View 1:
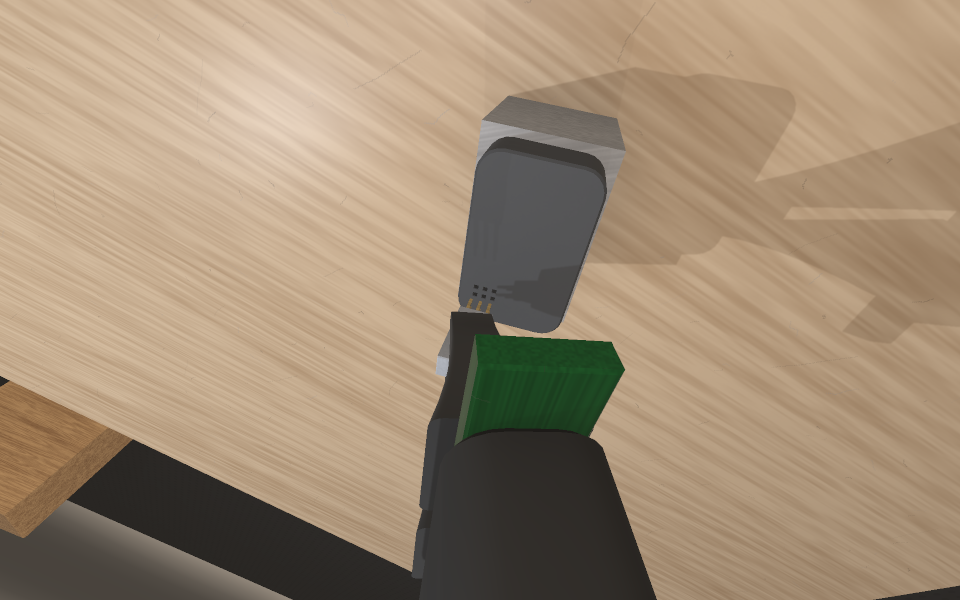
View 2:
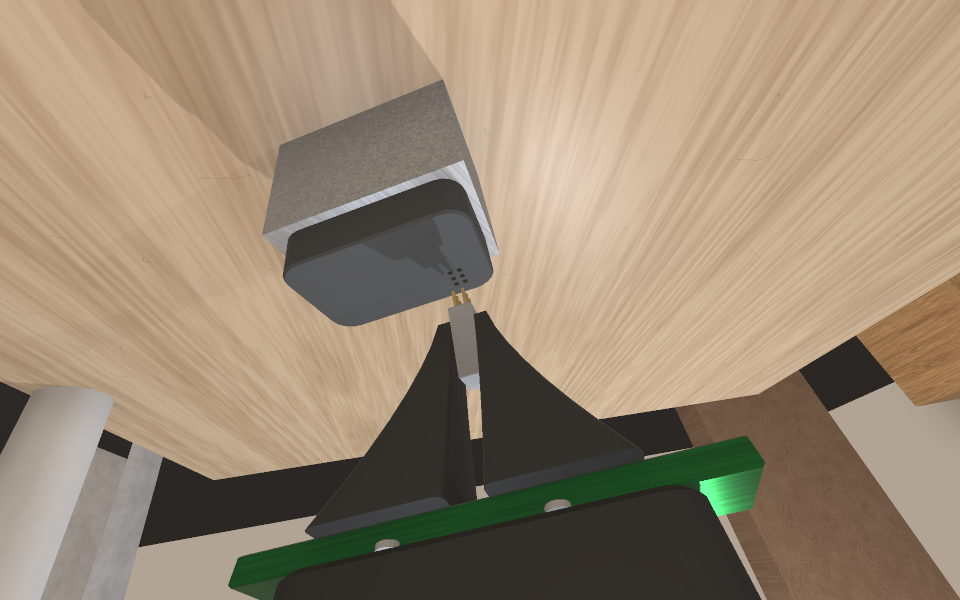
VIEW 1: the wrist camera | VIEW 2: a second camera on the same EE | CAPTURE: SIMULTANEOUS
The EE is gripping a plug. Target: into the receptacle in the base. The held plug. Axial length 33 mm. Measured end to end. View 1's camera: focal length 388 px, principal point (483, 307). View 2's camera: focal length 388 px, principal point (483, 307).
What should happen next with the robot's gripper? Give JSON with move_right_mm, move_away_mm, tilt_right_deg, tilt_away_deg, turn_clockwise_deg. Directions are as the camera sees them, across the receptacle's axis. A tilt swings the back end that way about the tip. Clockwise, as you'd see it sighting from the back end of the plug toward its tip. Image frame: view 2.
{"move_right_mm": 0.0, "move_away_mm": 0.1, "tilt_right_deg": 0, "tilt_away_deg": 0, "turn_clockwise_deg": 0}
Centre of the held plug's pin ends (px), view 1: (479, 306)
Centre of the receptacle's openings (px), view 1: (484, 293)
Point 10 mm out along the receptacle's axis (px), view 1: (478, 308)
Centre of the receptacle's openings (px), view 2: (457, 277)
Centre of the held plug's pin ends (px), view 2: (461, 295)
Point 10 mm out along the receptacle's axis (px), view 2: (461, 299)
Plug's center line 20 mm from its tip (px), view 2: (470, 344)
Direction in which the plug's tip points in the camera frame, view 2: [-0.18, -0.81, 0.56]
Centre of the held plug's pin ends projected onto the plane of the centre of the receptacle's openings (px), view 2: (457, 277)
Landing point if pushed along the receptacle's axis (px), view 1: (484, 293)
